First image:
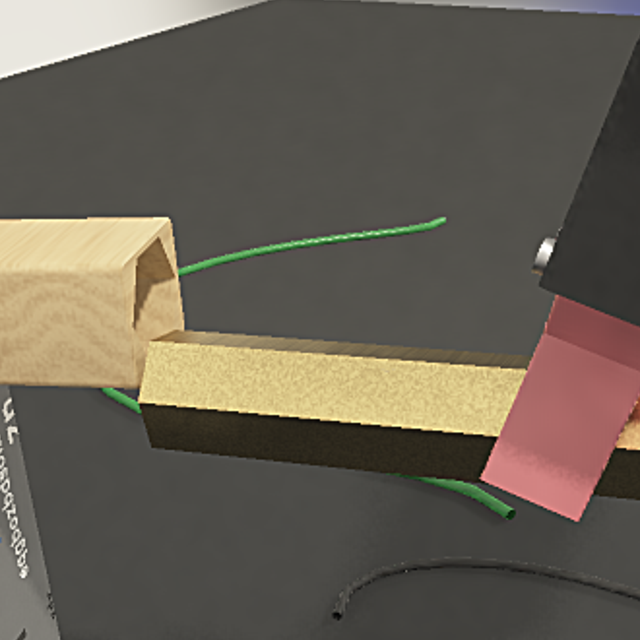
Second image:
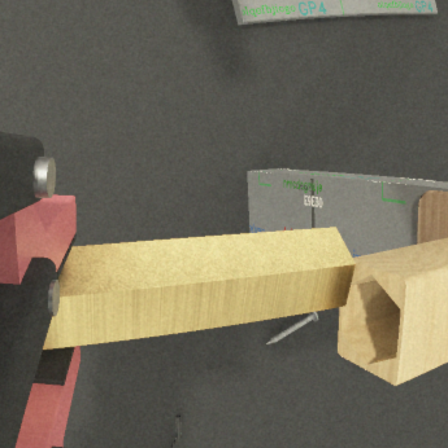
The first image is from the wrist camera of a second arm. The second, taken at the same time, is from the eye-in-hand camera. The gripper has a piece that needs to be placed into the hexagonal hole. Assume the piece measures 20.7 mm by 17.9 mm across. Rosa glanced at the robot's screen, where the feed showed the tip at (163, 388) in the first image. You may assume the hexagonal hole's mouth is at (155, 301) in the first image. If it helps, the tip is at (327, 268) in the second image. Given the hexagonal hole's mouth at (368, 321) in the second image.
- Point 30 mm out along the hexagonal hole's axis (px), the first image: (327, 303)
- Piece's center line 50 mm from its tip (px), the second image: (115, 292)
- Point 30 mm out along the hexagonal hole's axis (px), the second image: (256, 353)
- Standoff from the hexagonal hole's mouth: 4 mm
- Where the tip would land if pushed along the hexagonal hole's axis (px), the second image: (339, 266)
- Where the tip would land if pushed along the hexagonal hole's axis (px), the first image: (143, 388)
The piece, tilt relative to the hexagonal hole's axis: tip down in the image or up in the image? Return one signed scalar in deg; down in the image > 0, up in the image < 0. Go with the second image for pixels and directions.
4
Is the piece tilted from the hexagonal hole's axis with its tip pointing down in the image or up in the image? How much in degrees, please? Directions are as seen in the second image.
Down, 4 deg
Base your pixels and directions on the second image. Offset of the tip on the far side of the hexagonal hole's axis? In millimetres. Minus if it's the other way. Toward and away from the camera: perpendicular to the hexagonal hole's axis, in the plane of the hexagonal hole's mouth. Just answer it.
6
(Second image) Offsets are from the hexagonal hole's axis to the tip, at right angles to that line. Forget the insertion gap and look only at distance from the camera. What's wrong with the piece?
Too far from the camera.
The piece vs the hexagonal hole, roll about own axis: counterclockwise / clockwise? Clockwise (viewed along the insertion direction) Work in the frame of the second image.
Clockwise
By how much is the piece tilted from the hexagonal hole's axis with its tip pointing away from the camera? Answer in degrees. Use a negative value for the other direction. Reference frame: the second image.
-1
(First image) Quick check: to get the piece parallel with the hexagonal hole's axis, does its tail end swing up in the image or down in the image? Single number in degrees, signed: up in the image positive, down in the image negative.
3
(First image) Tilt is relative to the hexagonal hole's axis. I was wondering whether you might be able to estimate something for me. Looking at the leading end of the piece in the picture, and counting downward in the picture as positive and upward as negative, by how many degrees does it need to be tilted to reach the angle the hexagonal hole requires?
+3°
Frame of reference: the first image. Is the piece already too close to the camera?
Yes
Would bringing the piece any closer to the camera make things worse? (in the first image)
Yes
